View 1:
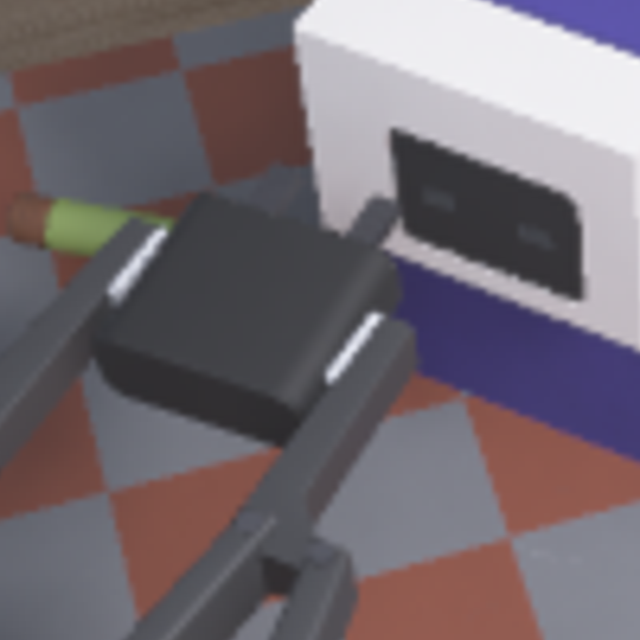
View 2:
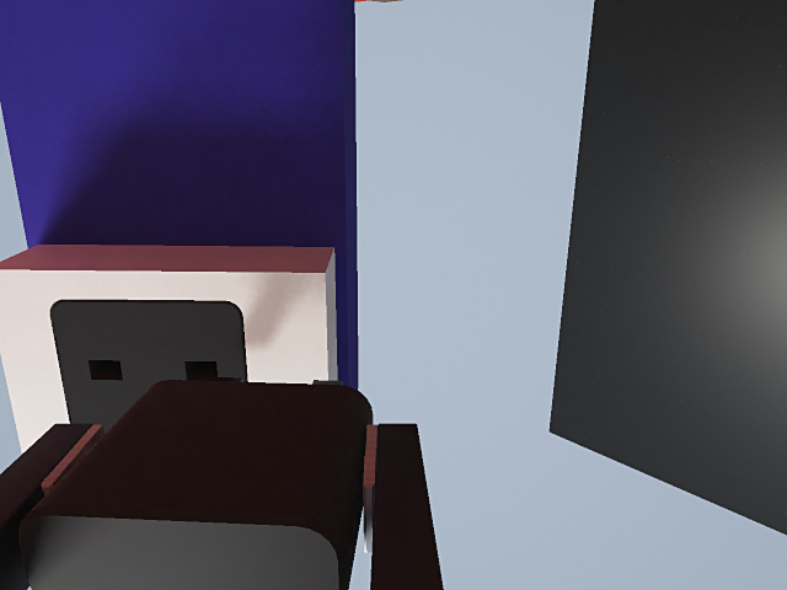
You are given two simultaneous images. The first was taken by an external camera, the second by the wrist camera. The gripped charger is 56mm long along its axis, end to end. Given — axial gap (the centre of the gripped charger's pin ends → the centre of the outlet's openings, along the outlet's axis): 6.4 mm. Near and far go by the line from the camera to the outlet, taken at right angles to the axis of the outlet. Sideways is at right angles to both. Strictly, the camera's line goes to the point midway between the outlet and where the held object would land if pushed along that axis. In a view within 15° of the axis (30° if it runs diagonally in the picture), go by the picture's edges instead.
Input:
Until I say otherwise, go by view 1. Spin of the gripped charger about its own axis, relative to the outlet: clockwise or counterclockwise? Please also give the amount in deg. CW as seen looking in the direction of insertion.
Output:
Counterclockwise, 0.6°

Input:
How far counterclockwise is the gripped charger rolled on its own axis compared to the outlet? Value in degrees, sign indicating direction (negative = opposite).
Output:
0.6

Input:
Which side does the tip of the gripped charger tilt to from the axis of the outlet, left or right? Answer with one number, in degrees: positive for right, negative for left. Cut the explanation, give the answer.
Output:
-3.5

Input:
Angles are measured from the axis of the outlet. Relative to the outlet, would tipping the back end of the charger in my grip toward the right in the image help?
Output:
No

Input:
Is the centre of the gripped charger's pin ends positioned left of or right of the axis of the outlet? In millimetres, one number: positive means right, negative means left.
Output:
-27.0

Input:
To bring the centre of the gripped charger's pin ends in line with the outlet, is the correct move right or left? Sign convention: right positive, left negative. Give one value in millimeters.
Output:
27.0

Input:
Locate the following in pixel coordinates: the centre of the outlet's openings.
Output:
(486, 217)

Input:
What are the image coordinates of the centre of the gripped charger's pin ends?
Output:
(338, 187)

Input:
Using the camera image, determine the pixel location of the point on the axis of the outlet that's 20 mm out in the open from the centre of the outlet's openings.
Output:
(435, 288)

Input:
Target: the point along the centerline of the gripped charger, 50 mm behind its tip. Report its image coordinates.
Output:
(213, 374)

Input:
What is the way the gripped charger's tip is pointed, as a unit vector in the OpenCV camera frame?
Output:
[0.33, -0.68, 0.65]

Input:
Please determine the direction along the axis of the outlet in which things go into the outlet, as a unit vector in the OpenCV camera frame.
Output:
[0.39, -0.66, 0.64]

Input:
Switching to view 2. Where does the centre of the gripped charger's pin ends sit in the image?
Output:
(279, 386)

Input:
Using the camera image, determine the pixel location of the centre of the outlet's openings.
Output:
(153, 370)

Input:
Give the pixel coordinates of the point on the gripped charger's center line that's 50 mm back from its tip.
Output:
(195, 544)

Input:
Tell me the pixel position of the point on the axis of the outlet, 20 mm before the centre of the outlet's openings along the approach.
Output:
(116, 414)

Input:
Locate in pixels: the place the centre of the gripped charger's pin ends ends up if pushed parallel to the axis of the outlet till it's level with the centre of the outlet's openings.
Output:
(284, 373)

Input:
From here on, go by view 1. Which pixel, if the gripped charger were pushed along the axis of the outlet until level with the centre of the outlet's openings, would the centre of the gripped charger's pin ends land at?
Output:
(355, 165)

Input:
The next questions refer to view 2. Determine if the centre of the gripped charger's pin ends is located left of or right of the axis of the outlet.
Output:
Right

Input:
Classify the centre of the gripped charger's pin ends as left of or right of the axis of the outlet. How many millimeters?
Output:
Right, 25.6 mm
